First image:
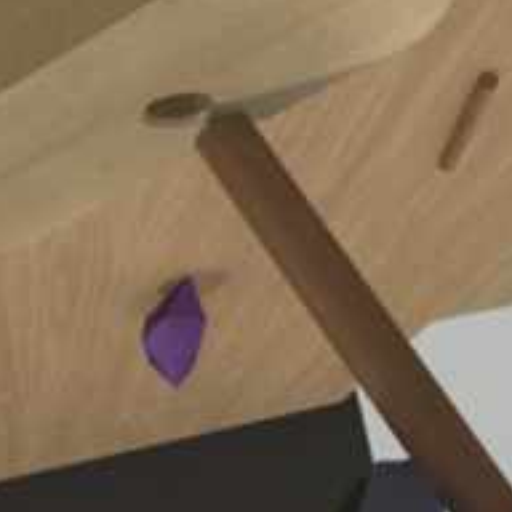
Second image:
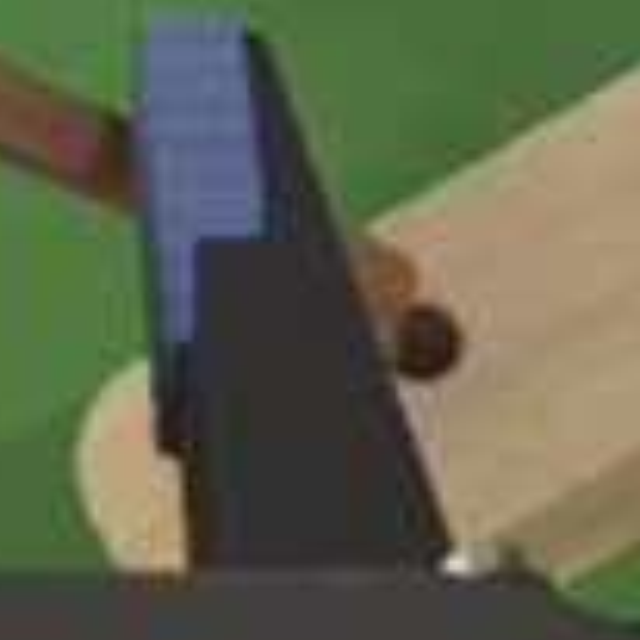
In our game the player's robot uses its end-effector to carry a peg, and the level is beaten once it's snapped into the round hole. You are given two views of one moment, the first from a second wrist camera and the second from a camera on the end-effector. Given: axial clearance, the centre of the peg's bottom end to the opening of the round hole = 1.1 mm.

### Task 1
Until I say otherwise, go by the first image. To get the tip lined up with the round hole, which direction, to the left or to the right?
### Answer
Left
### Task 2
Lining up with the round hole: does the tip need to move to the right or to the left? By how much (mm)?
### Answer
Left, 3.0 mm
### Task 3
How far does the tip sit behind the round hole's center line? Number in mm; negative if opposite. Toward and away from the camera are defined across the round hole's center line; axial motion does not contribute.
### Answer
3.5
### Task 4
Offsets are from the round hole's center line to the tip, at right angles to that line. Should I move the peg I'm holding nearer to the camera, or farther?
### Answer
I should move it nearer.
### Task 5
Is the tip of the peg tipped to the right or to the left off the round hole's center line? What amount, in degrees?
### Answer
Left, 20°
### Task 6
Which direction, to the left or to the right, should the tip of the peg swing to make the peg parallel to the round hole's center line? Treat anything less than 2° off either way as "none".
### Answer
Right
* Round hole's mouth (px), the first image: (181, 110)
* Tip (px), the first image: (221, 130)
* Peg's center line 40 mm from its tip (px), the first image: (480, 500)
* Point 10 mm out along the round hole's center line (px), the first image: (202, 216)
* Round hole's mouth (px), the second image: (419, 341)
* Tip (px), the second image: (383, 284)
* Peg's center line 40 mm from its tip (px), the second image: (78, 144)
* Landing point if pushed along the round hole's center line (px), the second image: (385, 288)
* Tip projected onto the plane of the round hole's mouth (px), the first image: (219, 119)
